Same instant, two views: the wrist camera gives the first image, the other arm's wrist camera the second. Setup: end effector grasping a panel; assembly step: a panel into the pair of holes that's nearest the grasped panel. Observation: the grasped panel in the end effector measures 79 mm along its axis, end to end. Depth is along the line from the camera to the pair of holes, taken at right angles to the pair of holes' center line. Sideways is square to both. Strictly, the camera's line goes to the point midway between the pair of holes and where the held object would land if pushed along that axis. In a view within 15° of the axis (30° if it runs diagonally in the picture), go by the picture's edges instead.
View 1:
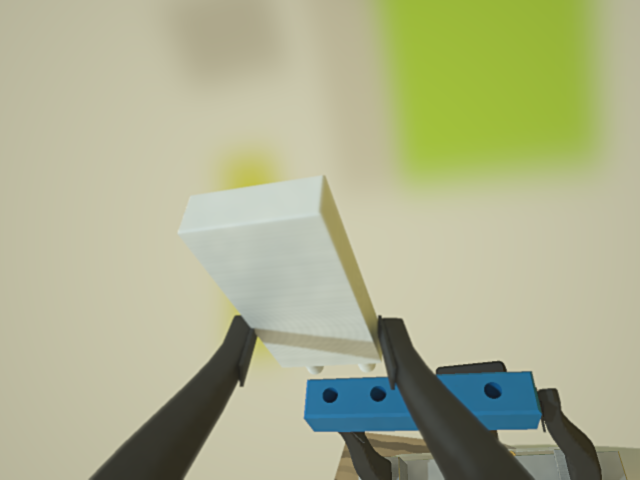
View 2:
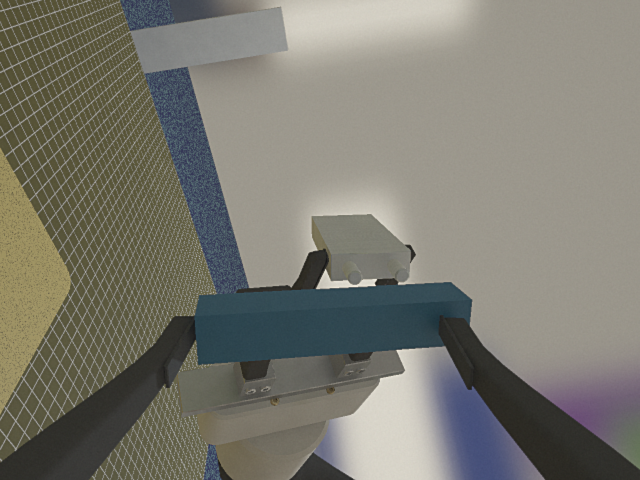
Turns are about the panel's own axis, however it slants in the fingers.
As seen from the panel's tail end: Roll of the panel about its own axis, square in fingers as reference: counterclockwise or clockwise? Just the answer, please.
clockwise
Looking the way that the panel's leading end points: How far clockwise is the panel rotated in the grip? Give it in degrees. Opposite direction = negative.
4
